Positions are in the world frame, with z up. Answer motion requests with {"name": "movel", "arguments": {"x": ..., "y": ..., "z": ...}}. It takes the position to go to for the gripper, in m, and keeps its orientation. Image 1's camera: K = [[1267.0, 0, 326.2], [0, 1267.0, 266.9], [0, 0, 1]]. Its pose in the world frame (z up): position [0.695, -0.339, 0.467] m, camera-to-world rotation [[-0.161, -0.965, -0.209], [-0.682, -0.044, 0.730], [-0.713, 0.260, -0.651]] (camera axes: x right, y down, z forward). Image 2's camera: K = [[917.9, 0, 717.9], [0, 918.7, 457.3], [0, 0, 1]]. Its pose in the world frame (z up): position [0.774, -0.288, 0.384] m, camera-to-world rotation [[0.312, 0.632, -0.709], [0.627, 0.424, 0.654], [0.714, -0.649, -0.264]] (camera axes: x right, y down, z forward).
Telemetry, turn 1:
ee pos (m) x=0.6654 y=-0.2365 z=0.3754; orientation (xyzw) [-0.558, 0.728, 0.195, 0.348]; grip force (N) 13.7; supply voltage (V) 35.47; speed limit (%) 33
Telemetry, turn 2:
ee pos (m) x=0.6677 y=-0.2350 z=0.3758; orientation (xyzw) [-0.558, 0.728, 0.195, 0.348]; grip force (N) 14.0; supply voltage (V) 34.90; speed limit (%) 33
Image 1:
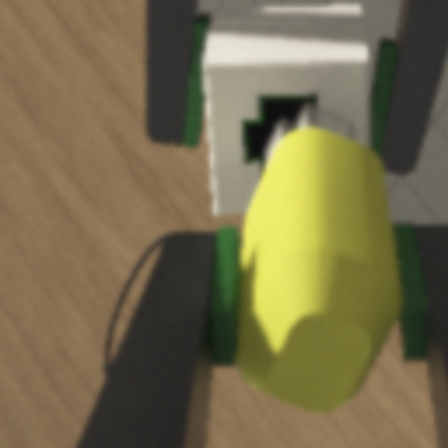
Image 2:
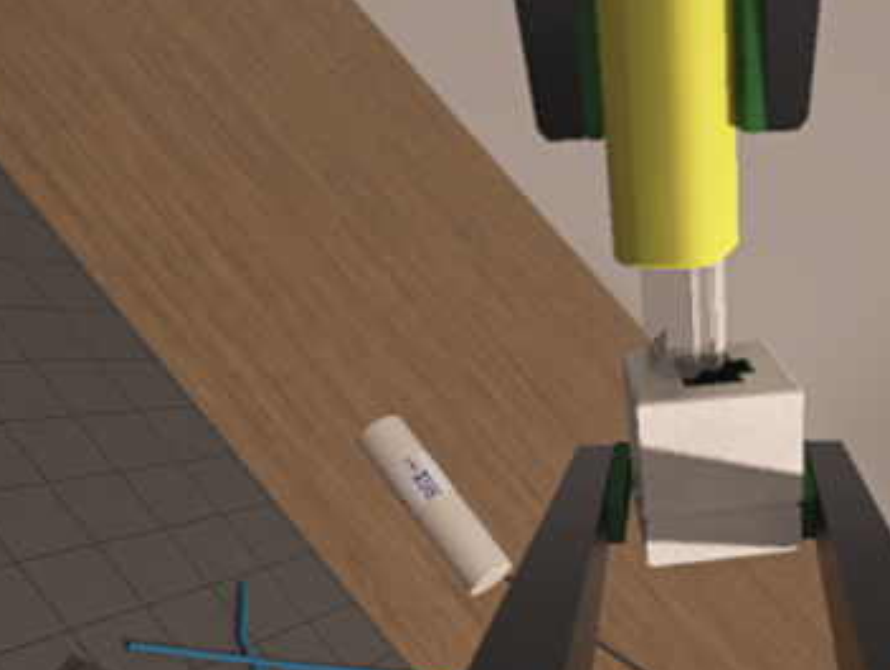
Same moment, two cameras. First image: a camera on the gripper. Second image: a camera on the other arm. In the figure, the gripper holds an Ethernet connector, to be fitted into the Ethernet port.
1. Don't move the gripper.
{"name": "movel", "arguments": {"x": 0.6677, "y": -0.2350, "z": 0.3758}}
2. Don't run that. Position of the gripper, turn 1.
x=0.6654 y=-0.2365 z=0.3754
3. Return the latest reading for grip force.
14.0 N
